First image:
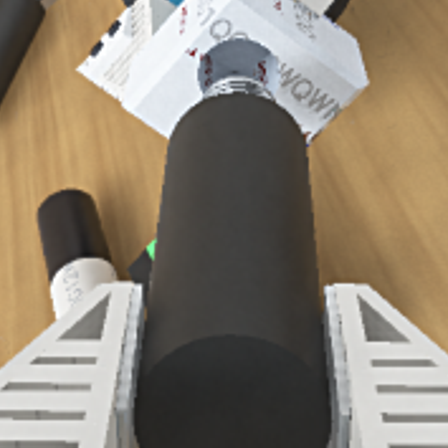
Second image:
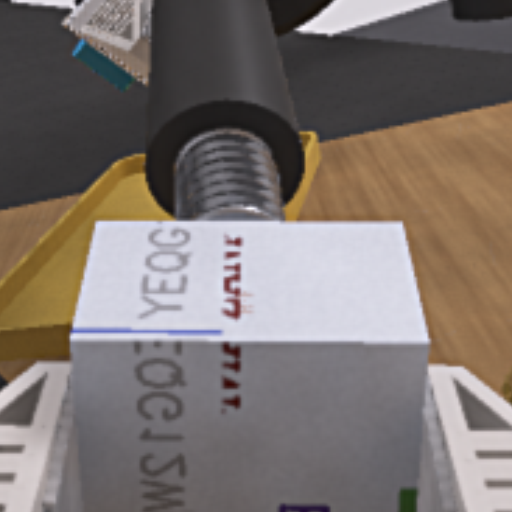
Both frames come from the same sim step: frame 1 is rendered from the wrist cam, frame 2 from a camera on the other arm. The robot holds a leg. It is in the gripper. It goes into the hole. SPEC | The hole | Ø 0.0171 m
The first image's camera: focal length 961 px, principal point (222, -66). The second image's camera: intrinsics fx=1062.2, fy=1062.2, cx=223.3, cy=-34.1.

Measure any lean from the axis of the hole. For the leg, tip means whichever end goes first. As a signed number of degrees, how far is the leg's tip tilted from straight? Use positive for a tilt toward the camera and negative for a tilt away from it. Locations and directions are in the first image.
-7°

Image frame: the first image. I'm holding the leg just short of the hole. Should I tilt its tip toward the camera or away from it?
Toward the camera.

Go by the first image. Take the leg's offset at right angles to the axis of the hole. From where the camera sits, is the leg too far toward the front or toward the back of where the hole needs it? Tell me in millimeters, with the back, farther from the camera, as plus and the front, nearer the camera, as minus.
+1.7 mm

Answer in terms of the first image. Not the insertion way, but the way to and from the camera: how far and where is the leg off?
1.7 mm too far from the camera

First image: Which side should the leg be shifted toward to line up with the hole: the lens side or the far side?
the lens side
